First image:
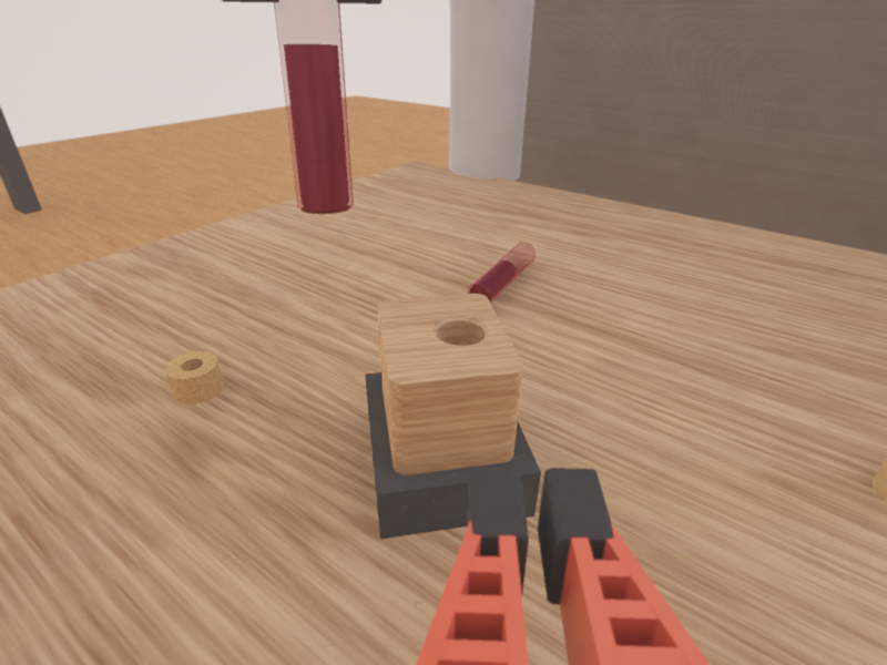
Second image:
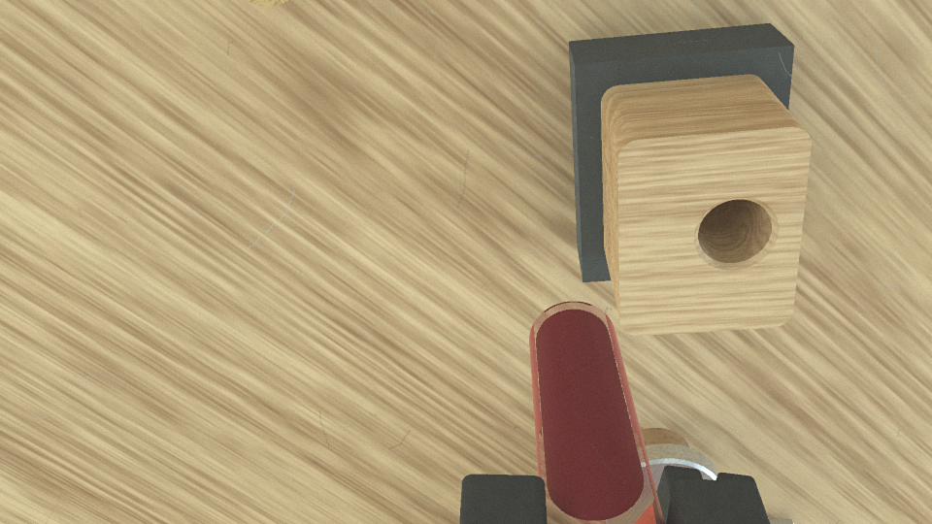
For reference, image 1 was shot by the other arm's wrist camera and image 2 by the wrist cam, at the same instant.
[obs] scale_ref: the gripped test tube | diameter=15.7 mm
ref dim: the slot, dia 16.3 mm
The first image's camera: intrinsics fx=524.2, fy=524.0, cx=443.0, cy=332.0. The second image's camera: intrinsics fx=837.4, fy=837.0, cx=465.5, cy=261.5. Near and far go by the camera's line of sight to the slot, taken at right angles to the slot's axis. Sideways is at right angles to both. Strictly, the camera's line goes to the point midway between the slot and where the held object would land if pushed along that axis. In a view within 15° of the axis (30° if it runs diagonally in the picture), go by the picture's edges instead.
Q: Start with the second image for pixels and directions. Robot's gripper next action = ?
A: Tilt the gripped test tube's back end 2.1 degrees to the left and 4.8 degrees away from the viewer, pivoting on its tip. Shift the gripped test tube 36.8 mm to the right and 14.7 mm away from the viewer. Then slide it straight in.
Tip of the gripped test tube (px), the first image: [326, 208]
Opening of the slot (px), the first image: [460, 330]
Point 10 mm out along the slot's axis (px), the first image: [461, 303]
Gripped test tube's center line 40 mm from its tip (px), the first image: [311, 48]
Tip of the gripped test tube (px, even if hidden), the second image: [571, 336]
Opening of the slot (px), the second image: [736, 234]
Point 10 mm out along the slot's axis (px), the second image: [747, 256]
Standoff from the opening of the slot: 41.9 mm
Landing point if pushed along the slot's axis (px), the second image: [558, 229]
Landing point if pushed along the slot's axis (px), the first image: [339, 333]
